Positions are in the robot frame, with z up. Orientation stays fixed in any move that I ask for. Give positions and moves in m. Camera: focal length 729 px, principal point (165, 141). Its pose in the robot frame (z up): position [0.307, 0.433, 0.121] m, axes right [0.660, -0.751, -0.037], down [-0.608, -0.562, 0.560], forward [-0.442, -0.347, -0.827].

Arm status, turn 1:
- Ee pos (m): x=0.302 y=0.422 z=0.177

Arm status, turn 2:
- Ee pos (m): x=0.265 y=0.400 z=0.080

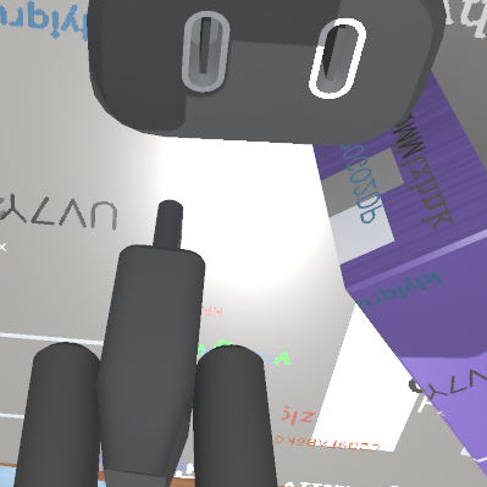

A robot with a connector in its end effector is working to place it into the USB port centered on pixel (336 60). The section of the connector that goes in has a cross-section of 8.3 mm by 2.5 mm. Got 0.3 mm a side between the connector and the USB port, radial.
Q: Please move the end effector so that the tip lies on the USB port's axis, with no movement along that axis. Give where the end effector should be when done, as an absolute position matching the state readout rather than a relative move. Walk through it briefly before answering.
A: Now at x=0.265 y=0.400 z=0.080
Move by x=0.020 y=-0.004 z=0.002
x: 0.265 + 0.020 = 0.285
y: 0.400 - 0.004 = 0.396
z: 0.080 + 0.002 = 0.082
Answer: x=0.285 y=0.396 z=0.082
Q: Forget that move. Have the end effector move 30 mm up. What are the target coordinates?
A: x=0.265 y=0.400 z=0.110
